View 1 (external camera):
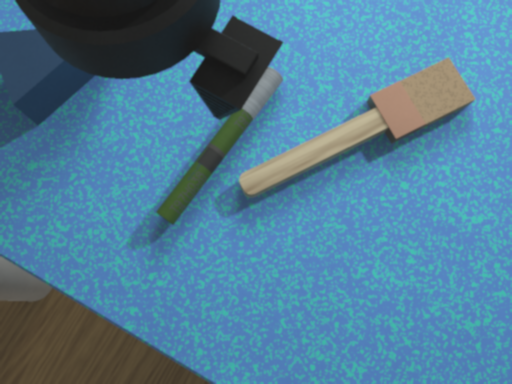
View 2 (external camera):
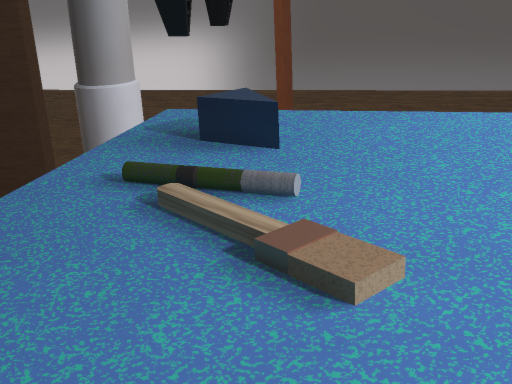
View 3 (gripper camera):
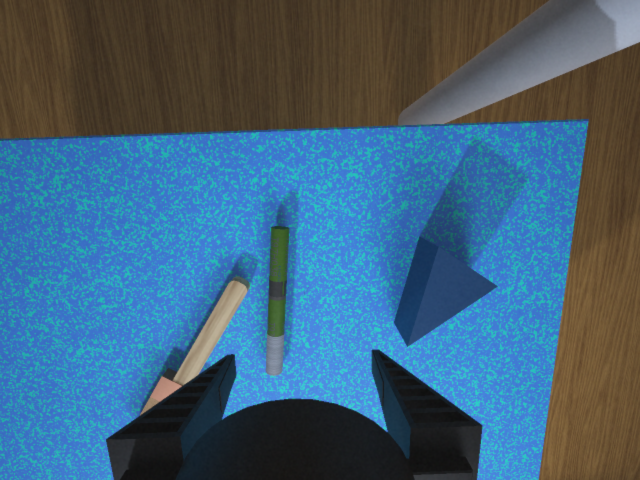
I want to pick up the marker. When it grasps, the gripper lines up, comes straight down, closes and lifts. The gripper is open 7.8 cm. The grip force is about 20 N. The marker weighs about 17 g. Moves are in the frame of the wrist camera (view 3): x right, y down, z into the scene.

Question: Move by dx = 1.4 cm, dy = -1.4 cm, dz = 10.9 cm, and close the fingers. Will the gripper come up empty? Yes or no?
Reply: Yes

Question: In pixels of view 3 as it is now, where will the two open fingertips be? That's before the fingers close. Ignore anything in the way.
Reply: (283, 301) and (366, 298)

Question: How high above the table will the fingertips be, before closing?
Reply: 0.3 cm
